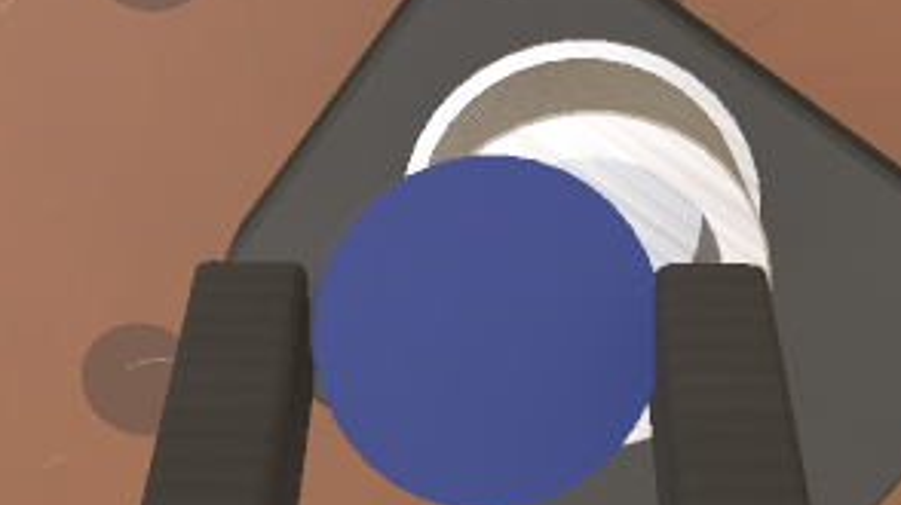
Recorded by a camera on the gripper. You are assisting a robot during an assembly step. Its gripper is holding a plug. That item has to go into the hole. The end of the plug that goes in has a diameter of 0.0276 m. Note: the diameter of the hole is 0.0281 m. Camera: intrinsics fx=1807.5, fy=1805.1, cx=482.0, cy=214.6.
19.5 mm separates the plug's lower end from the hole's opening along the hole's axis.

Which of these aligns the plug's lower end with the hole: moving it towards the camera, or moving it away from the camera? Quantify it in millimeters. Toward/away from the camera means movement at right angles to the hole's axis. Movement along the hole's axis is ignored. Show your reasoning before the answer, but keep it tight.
Leading end at (440, 310), hole at (589, 285)
Gap along the axis ≈ 19.5 mm
Pushed straight in, it lands at (446, 242)
Its miss has a component of 47.3 px towards the camera
Scale that way ≈ 9.01 px/mm
Offset = 47.3 / 9.01 = 5.2 mm
So: Away, 5.2 mm
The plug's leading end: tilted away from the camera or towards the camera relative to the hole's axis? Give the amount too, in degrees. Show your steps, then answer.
Leading end at (440, 310)
20 mm back along its center line: (486, 330)
If it were straight, that would be at (432, 397)
The difference has a component of 59.1 px towards the camera
At about 11.11 px/mm, that's 59.1 / 11.11 = 5.3 mm
Its tail end leans asin(5.3 / 20) = 15° that way, so its leading end points away from the camera
So: Away, 15°
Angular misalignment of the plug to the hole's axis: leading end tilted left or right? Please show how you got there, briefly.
Leading end at (440, 310)
20 mm back along its center line: (486, 330)
If it were straight, that would be at (432, 397)
The difference has a component of 55.4 px right
At about 12.03 px/mm, that's 55.4 / 12.03 = 4.6 mm
Its tail end leans asin(4.6 / 20) = 13° that way, so its leading end points left
So: Left
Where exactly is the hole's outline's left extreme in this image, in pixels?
(456, 289)
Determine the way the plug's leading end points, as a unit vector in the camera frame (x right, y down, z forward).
[-0.21, -0.03, 0.98]
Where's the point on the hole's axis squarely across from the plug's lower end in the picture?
(599, 357)
